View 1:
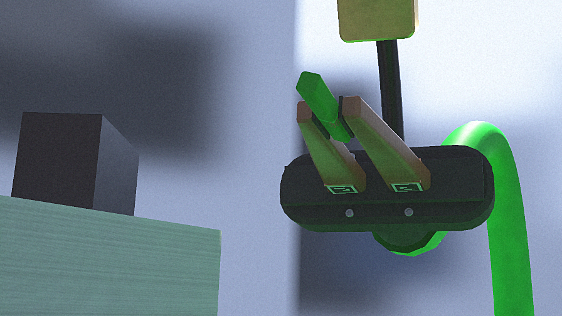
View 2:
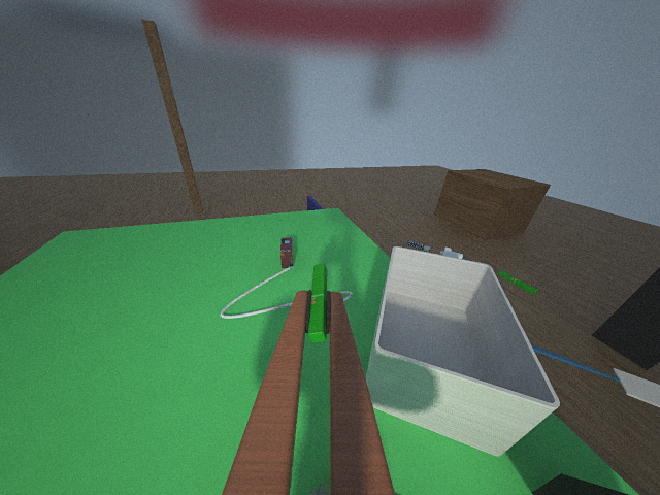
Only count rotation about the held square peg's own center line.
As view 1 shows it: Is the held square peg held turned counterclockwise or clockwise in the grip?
Clockwise

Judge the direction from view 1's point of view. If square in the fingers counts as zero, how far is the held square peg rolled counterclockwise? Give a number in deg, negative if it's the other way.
-19

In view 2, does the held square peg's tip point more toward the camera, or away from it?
Away
